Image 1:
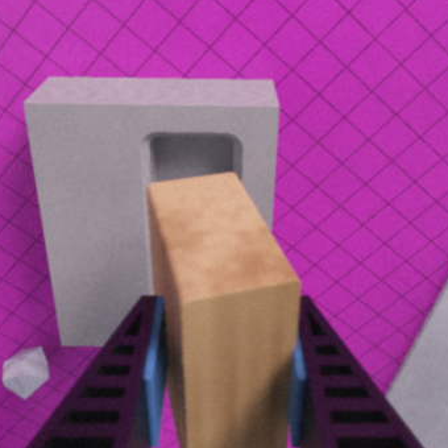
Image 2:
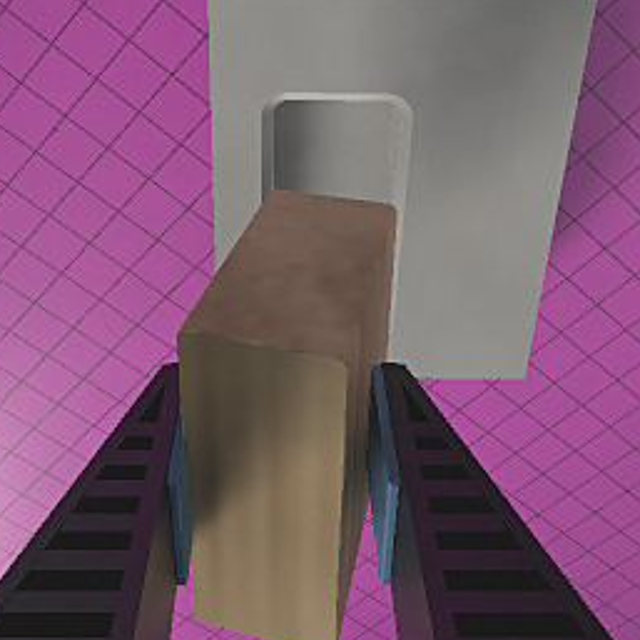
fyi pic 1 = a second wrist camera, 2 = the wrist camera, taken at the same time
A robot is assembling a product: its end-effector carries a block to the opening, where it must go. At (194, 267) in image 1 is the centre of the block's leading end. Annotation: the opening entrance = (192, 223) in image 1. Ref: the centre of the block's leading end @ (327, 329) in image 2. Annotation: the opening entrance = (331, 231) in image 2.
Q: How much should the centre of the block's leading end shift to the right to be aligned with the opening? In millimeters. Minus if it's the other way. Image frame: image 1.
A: -1
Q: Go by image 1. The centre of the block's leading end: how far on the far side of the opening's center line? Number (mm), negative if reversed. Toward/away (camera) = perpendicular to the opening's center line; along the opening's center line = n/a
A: -4
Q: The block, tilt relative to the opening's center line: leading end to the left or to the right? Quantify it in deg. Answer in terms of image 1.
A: 16° left
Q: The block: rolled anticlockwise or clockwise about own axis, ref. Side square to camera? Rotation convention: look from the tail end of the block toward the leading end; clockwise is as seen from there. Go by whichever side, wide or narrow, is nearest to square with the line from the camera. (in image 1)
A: clockwise
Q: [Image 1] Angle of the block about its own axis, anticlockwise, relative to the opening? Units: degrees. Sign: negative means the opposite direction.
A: 1
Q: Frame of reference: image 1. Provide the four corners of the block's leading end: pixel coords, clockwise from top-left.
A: (145, 183), (236, 171), (233, 334), (158, 351)
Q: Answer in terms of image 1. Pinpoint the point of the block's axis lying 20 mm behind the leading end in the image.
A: (219, 336)
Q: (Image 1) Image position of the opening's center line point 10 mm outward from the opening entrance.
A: (190, 247)
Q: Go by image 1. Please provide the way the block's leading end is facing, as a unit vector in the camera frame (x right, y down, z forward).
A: [-0.27, -0.43, 0.86]
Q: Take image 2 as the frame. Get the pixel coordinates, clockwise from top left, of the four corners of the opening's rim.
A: (273, 104), (401, 106), (381, 340), (271, 339)
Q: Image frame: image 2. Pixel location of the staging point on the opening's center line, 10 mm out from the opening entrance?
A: (335, 264)
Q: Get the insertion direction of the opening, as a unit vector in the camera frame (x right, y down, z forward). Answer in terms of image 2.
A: [0.00, -0.43, 0.90]
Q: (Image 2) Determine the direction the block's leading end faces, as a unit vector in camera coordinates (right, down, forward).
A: [0.27, -0.39, 0.88]
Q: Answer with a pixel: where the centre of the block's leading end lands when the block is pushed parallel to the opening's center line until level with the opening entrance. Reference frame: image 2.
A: (321, 248)
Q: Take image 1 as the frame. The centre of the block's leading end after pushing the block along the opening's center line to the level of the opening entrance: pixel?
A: (199, 212)
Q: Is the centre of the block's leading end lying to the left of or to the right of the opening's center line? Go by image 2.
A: left
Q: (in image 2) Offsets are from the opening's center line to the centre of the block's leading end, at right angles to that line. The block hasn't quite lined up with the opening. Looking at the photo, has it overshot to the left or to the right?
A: It has overshot to the left.
